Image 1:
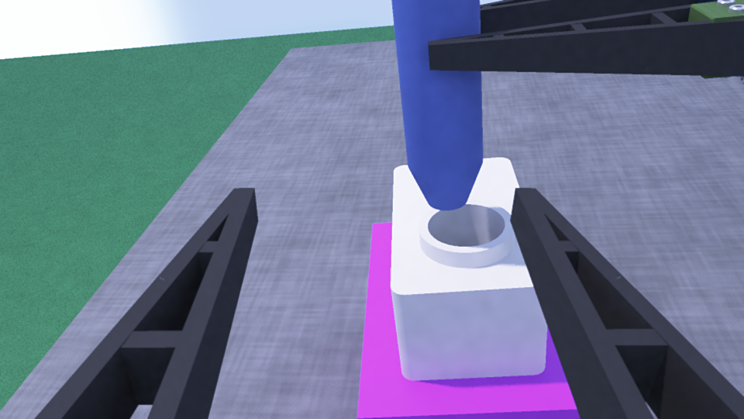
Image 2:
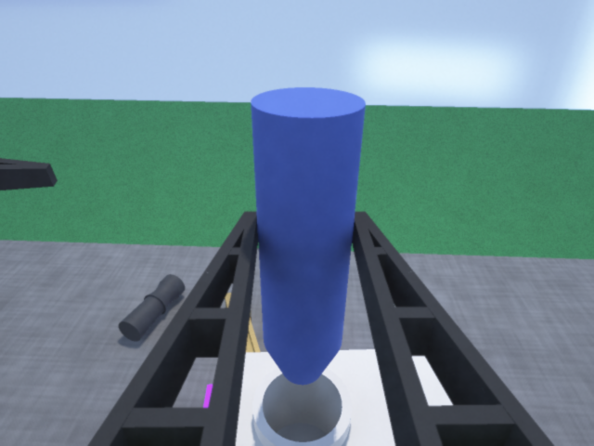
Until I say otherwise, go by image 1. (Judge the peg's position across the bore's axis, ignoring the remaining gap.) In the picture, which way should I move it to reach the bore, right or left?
right
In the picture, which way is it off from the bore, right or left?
left
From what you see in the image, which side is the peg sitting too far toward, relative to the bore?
The left
